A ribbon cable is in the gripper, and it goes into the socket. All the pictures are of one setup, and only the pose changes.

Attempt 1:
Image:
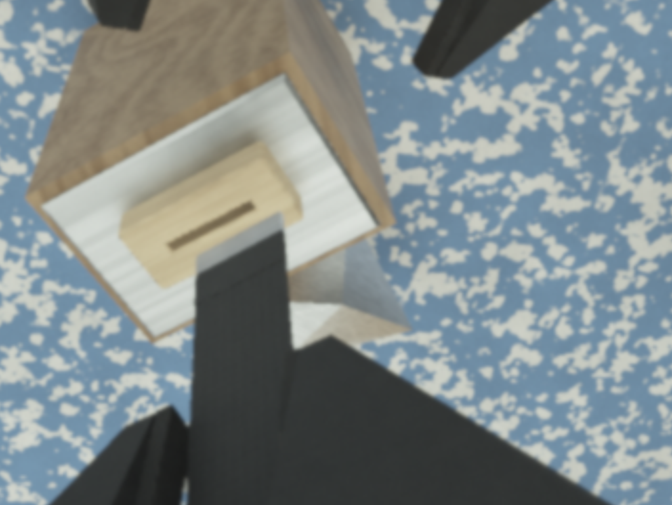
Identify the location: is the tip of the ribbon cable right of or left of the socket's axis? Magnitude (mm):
4 mm right
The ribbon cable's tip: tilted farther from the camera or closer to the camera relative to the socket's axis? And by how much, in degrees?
2.4° closer
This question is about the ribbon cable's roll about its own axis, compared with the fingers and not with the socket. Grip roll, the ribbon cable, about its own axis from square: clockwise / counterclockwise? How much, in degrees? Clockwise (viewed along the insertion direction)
3.7° counterclockwise
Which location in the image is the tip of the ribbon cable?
[239, 235]
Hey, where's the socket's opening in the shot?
[210, 227]
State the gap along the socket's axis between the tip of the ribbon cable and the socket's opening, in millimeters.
8

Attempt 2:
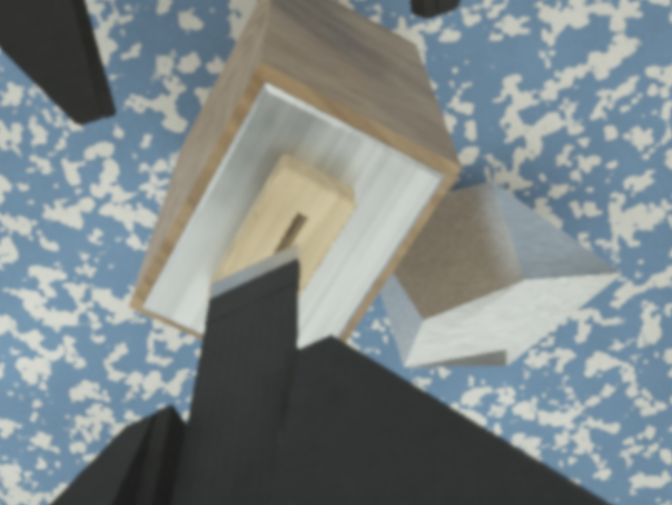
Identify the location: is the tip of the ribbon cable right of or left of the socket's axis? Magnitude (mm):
3 mm left
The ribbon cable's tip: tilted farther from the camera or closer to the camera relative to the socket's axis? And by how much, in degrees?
0.0°
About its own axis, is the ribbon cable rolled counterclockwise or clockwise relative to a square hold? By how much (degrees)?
0.0°
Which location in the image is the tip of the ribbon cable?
[255, 266]
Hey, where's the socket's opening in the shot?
[279, 254]
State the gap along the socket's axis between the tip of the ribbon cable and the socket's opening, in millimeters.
7

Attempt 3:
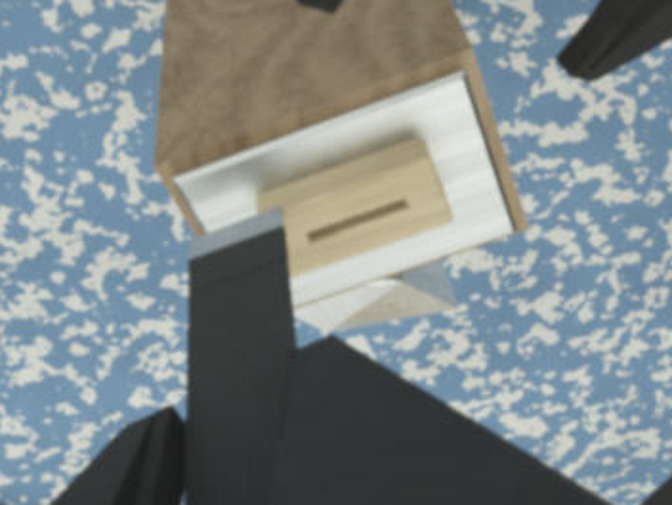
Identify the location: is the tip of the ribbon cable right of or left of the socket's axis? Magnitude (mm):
16 mm left
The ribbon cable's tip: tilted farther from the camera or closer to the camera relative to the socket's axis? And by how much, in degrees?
0.0°
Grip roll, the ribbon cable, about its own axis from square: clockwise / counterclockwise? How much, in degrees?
5.3° clockwise
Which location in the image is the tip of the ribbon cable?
[235, 224]
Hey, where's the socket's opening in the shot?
[356, 221]
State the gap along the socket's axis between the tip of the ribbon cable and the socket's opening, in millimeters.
0

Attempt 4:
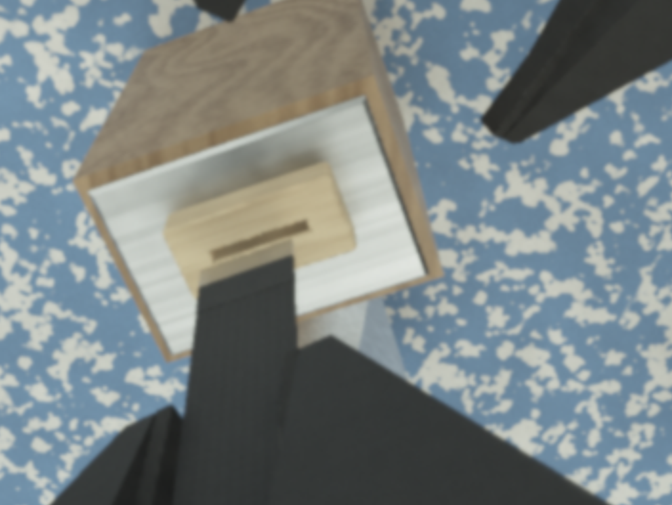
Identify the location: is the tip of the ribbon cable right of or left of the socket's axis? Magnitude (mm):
1 mm left
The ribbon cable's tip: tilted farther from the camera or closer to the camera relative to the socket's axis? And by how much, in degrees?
2.4° closer
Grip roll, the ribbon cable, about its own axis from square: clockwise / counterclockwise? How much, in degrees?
6.8° clockwise
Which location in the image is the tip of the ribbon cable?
[246, 257]
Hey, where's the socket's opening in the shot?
[259, 241]
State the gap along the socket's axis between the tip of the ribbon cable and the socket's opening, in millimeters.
2

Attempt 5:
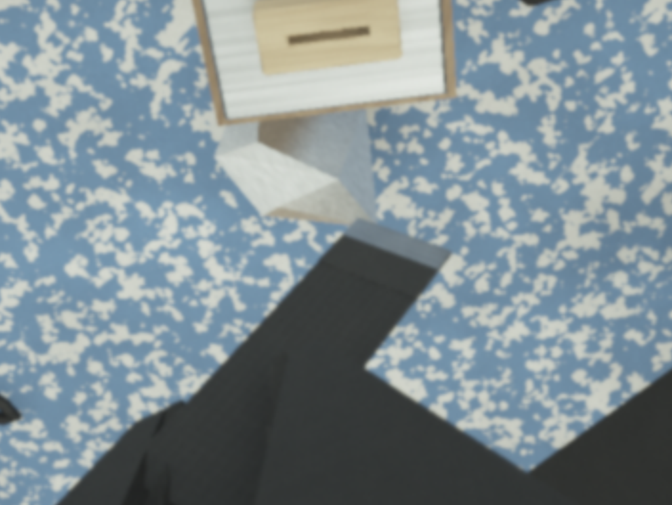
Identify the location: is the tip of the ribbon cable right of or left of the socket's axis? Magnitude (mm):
8 mm right
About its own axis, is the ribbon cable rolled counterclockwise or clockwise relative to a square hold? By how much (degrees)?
32.2° clockwise
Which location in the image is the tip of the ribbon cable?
[403, 236]
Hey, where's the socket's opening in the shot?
[328, 36]
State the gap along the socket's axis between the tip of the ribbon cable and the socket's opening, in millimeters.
50

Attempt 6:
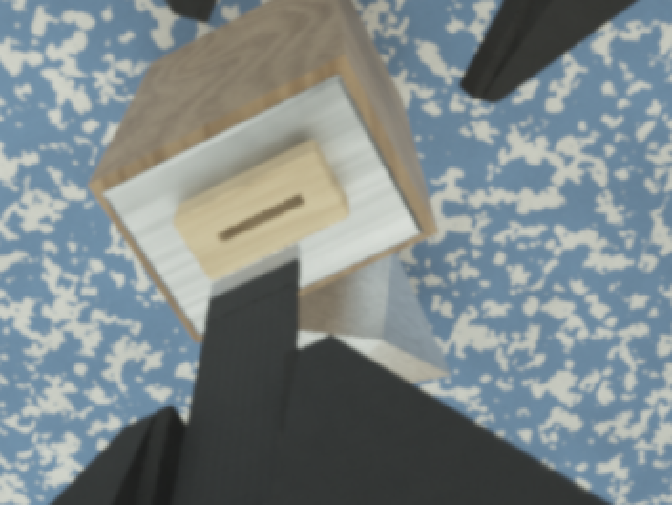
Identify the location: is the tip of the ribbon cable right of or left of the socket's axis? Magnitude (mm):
0 mm
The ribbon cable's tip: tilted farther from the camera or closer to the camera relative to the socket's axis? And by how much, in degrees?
0.0°
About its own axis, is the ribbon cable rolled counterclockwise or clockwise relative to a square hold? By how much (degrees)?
0.0°
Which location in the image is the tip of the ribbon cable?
[255, 266]
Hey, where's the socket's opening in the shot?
[260, 219]
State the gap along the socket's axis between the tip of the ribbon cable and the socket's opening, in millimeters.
14

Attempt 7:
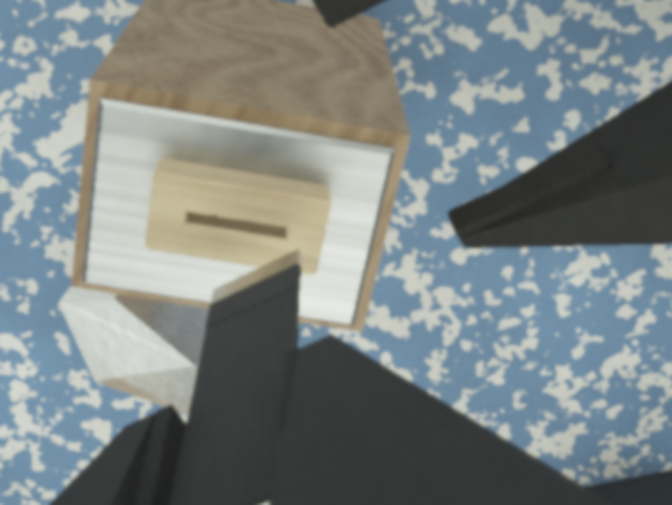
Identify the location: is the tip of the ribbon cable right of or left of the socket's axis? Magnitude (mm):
4 mm right
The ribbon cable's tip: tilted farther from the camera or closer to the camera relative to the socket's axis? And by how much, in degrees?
1.5° farther
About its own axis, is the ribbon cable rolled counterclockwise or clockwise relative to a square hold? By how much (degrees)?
0.0°
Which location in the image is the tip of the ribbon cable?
[257, 271]
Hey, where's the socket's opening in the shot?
[236, 226]
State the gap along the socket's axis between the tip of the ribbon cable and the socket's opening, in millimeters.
4

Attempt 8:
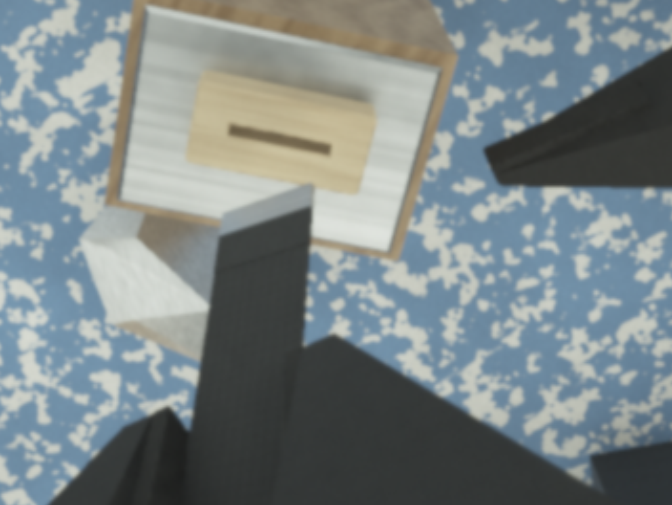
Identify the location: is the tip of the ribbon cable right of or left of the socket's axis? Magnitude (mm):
1 mm left
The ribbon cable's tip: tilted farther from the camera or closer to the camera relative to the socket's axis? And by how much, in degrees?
21.4° closer
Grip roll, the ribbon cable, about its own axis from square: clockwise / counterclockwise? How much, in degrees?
1.9° counterclockwise
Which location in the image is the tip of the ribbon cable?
[267, 200]
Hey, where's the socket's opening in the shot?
[280, 140]
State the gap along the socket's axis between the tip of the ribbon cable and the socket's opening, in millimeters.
8
